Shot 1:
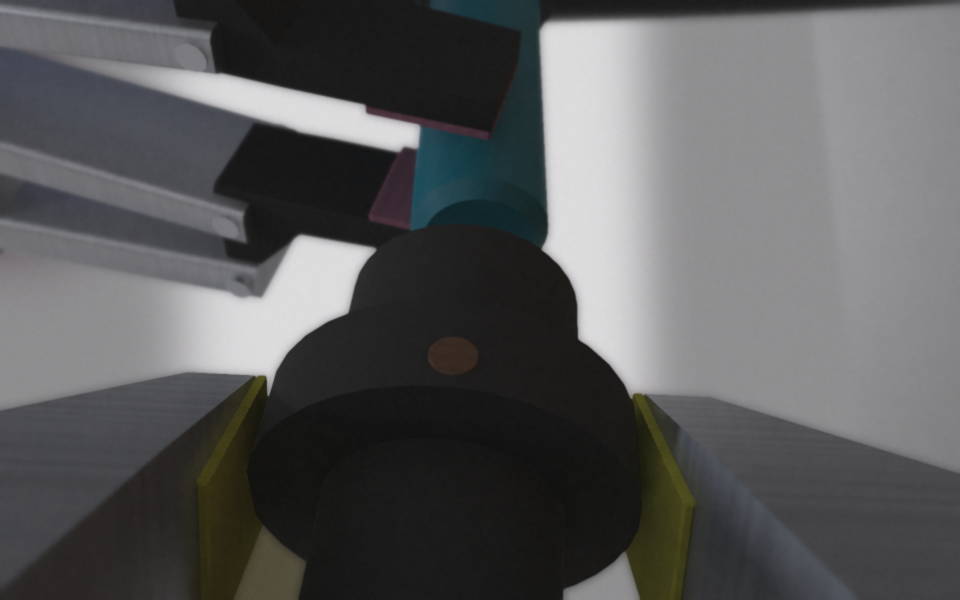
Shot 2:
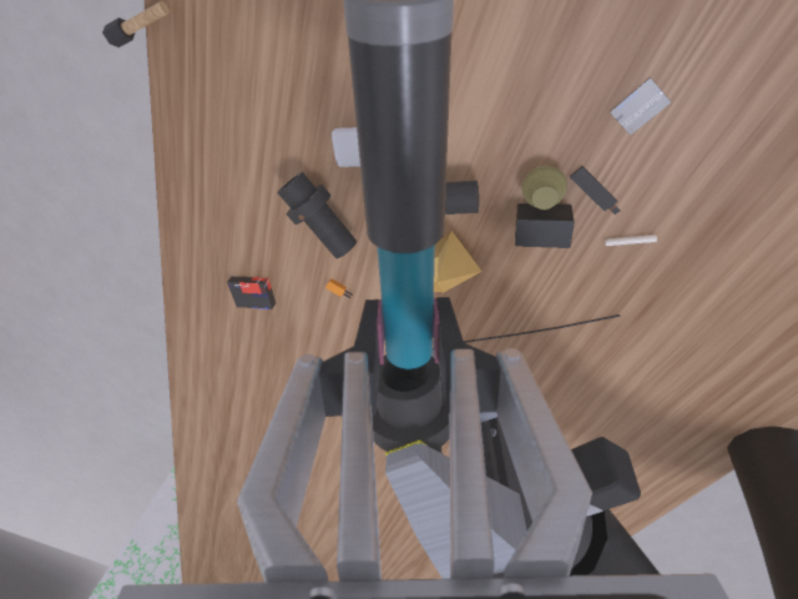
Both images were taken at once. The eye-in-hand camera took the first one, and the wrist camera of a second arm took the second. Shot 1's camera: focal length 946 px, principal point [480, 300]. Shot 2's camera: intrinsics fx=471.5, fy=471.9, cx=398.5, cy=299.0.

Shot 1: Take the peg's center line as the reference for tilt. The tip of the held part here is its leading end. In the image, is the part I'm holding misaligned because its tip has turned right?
Yes
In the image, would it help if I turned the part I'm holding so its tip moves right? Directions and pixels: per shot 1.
No
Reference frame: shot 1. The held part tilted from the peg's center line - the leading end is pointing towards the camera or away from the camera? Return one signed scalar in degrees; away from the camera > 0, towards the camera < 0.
4
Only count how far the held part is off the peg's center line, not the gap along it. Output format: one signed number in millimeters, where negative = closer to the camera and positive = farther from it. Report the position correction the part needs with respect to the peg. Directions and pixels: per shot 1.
-2
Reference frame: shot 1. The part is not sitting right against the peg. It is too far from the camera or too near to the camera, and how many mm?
Too far from the camera, by 2 mm.
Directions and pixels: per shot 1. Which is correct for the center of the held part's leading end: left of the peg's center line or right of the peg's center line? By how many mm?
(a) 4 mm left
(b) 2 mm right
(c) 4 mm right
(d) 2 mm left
d
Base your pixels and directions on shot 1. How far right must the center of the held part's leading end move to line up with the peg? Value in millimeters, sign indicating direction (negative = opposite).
2
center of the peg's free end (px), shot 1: [479, 240]
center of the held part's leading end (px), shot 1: [465, 307]
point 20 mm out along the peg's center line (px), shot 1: [476, 356]
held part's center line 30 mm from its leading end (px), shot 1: [442, 506]
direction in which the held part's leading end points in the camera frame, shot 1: [0.07, -0.71, 0.70]
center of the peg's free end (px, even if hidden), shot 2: [409, 353]
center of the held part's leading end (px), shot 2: [405, 372]
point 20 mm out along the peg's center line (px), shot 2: [409, 382]
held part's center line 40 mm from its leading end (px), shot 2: [412, 428]
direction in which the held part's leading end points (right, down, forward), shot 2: [-0.10, -0.76, -0.64]
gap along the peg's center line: 11 mm
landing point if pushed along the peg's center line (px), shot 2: [405, 356]
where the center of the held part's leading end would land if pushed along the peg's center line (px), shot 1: [467, 248]
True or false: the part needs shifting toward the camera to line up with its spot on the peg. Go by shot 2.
False
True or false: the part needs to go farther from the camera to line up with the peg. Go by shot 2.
True
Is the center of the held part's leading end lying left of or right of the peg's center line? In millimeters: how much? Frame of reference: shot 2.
left, 2 mm
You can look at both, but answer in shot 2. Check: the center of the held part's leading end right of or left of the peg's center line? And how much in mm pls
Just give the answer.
left, 2 mm
